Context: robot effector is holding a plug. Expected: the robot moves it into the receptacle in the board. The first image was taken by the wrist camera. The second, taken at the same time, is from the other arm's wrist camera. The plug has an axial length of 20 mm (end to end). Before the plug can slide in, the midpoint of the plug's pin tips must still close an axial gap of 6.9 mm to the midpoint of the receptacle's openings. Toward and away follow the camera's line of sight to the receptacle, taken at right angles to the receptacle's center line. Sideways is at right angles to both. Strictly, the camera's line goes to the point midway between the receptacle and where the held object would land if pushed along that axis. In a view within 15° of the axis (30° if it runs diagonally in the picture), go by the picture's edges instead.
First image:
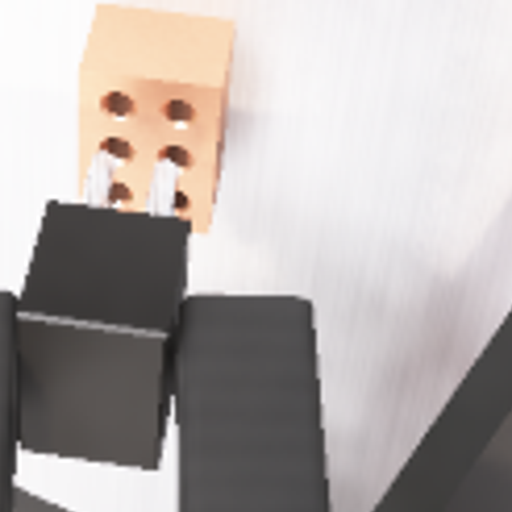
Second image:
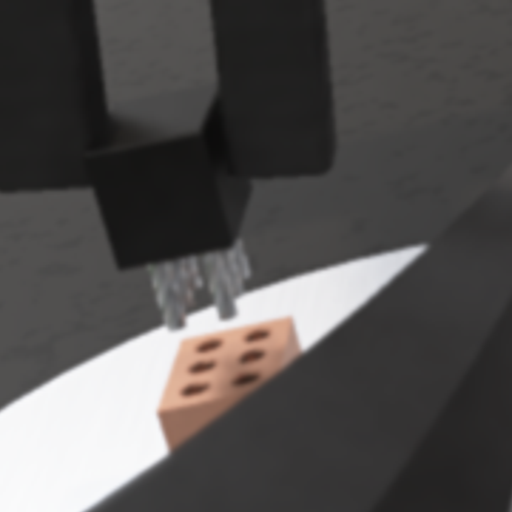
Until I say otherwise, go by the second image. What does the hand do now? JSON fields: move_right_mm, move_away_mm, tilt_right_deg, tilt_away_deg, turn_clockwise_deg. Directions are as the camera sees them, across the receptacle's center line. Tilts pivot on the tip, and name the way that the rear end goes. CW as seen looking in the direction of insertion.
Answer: {"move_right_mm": -0.1, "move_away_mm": 0.0, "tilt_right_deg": 0, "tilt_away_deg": 0, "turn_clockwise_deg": 0}
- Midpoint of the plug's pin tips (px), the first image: [133, 210]
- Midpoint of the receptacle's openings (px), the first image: [145, 155]
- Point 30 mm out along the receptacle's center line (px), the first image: [82, 424]
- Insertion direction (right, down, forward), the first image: [0.17, -0.72, 0.67]
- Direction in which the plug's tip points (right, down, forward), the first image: [0.17, -0.72, 0.67]
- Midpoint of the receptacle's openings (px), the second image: [226, 361]
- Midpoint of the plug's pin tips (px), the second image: [210, 301]
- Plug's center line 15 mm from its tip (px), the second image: [170, 166]
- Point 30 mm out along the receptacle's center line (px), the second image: [147, 90]
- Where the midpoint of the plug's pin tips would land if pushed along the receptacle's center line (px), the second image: [227, 360]
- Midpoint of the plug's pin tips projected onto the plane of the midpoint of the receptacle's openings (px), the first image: [146, 155]
